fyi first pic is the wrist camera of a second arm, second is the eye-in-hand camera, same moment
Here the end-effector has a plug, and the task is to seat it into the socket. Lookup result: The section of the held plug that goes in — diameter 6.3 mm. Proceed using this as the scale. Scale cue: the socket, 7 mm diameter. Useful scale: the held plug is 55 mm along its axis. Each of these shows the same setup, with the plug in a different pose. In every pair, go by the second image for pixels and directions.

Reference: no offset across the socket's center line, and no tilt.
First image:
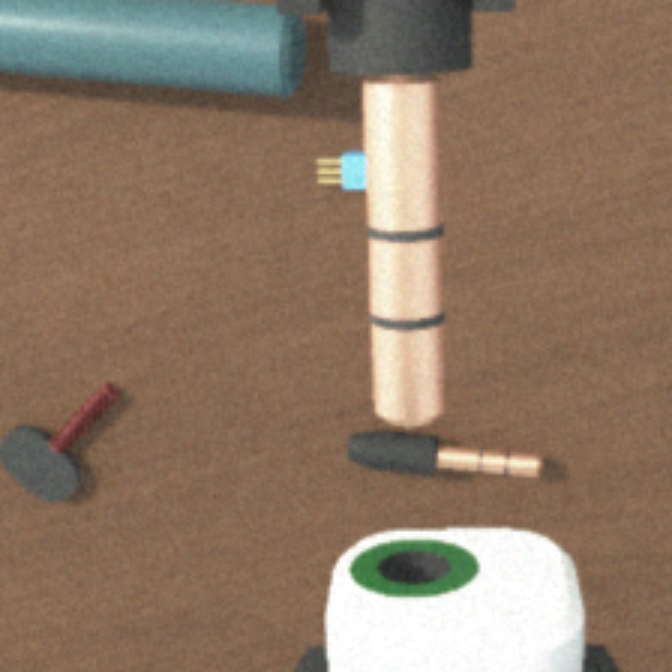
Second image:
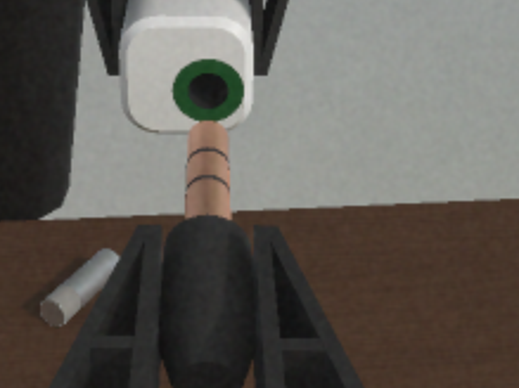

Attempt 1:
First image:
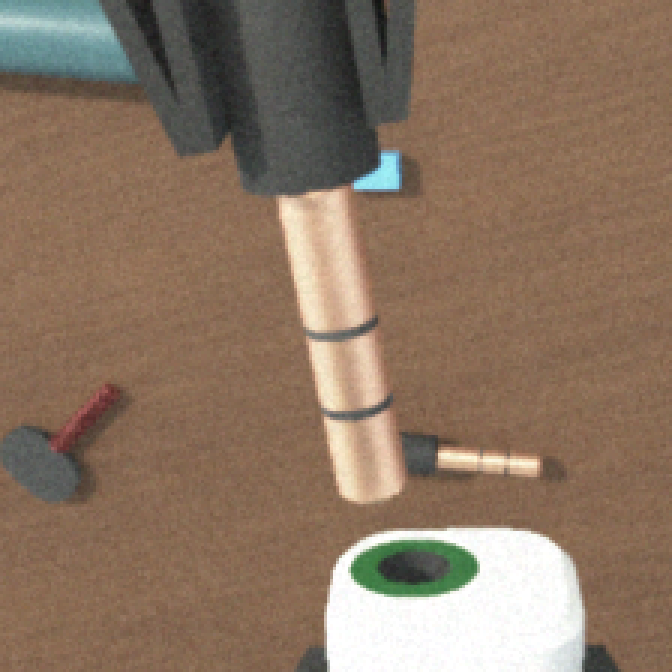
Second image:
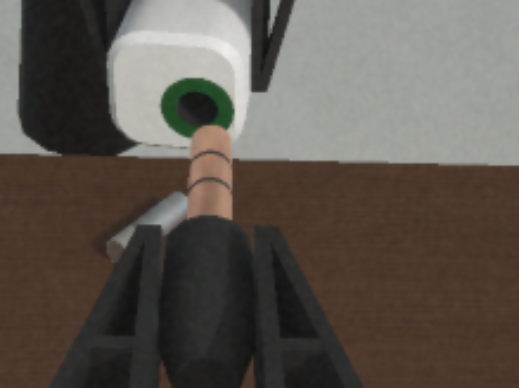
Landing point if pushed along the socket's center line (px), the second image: (217, 113)
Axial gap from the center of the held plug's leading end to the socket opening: 7.6 mm

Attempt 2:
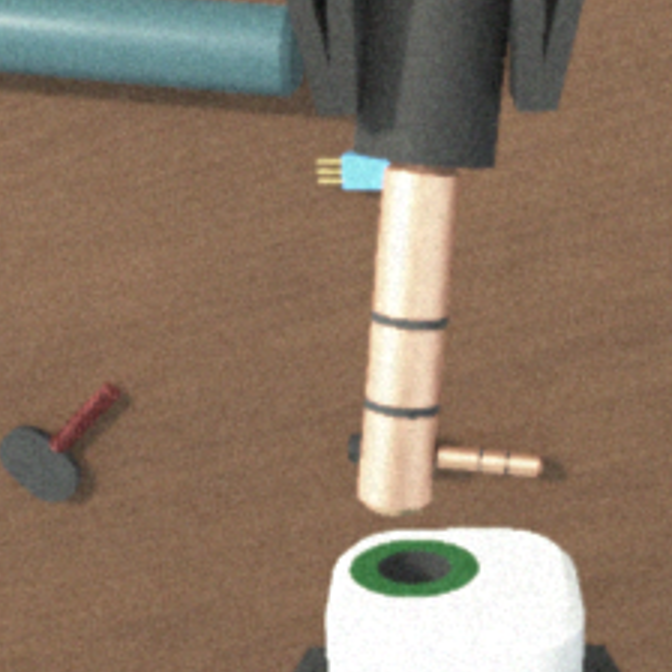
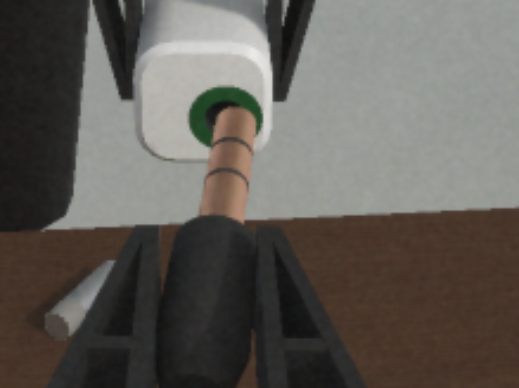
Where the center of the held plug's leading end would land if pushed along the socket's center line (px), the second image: (235, 95)
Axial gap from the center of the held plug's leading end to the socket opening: 8.2 mm

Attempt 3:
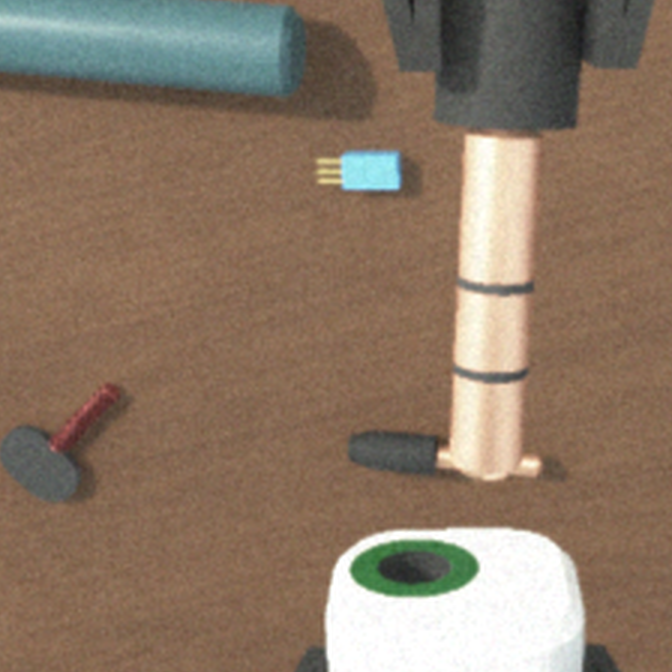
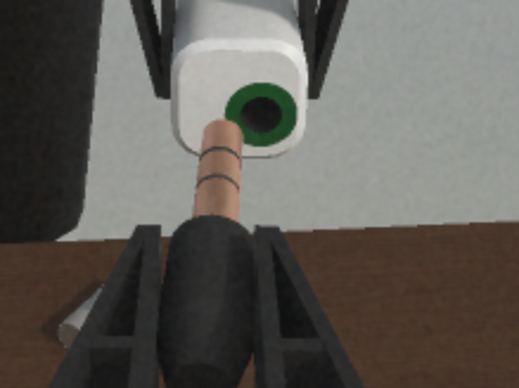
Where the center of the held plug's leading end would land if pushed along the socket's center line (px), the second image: (222, 102)
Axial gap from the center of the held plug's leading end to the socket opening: 10.8 mm

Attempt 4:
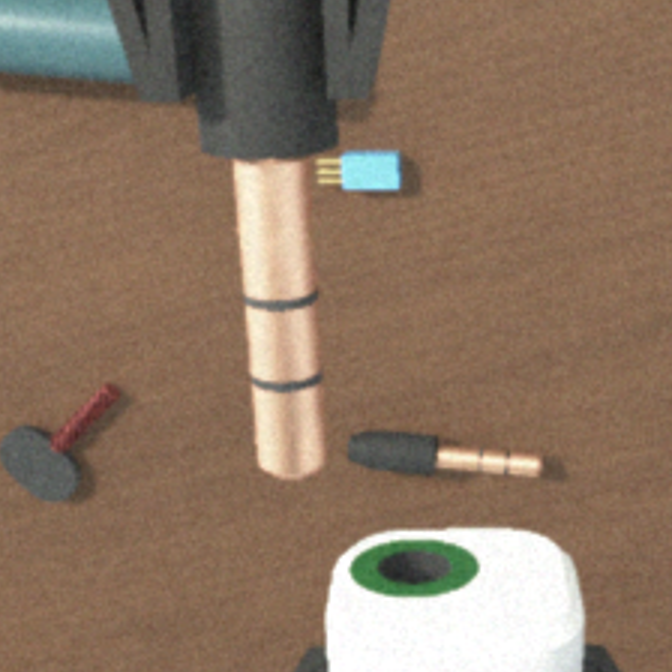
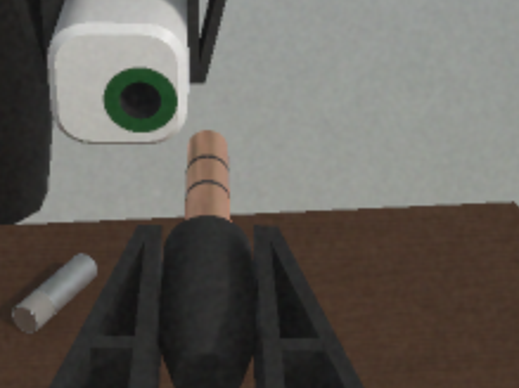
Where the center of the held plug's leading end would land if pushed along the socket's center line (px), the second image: (207, 118)
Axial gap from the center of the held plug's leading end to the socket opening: 8.8 mm

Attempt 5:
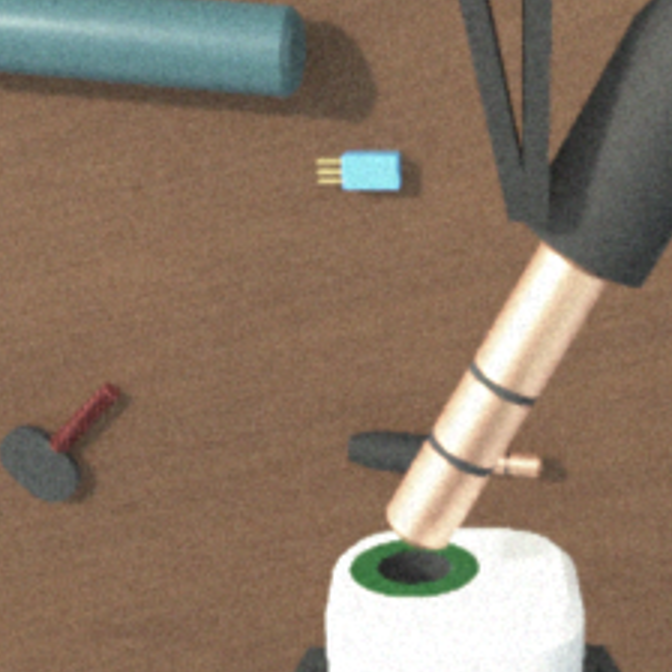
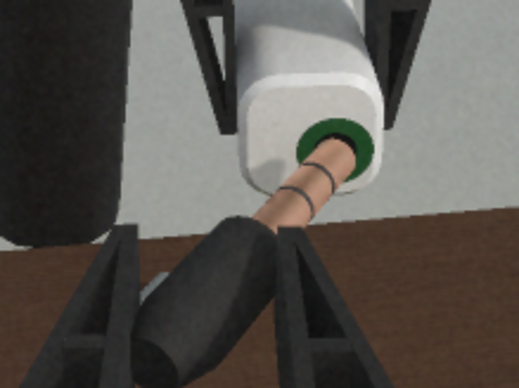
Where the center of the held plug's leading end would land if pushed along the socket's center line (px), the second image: (335, 139)
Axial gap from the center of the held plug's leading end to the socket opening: 4.5 mm
